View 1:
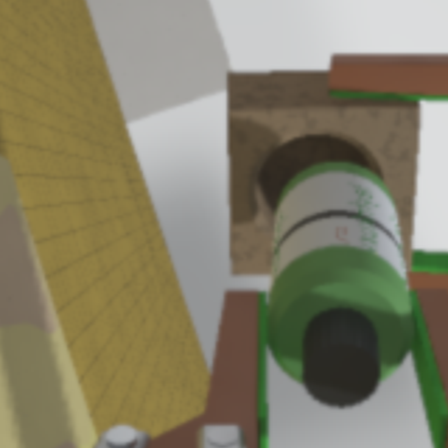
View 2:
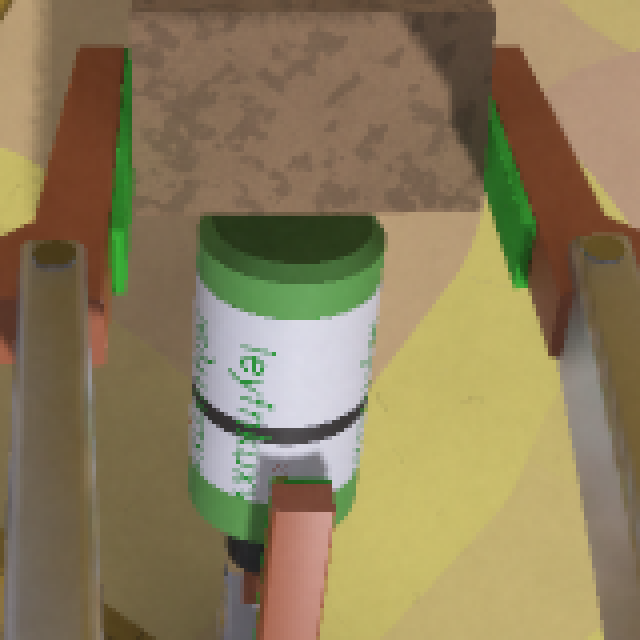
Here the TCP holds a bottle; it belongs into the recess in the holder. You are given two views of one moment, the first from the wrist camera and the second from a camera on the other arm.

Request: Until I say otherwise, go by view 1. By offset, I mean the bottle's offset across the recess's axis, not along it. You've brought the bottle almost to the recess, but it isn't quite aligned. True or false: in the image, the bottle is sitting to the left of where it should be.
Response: False

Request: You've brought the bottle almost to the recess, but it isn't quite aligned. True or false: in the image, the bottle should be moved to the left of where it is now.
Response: True

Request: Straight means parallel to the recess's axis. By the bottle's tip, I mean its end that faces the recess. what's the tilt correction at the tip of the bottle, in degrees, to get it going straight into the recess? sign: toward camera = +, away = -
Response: +3°

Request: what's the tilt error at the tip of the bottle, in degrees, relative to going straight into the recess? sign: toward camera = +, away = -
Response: -3°

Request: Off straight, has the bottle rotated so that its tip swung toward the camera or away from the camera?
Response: Away from the camera

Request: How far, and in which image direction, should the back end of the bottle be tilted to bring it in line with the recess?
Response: 4° to the right

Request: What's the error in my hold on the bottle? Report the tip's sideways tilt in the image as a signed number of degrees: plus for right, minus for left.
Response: 4°
